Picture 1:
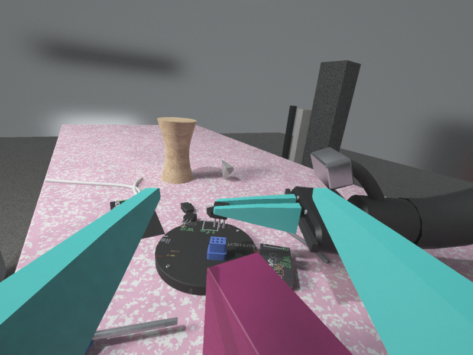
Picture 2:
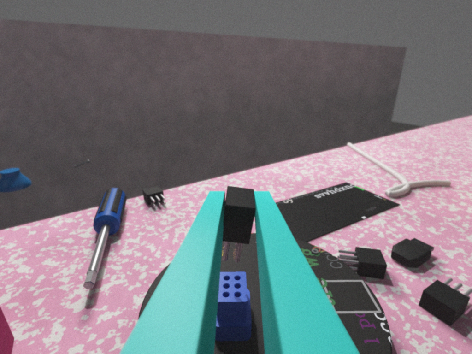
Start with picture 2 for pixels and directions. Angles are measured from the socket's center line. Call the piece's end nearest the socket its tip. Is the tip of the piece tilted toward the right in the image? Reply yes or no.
no

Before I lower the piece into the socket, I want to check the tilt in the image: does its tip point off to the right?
No

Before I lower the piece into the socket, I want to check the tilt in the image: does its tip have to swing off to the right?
Yes

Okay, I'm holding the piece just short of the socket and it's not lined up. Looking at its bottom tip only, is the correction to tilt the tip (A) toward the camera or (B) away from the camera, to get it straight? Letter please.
A

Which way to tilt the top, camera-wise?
Away from the camera.
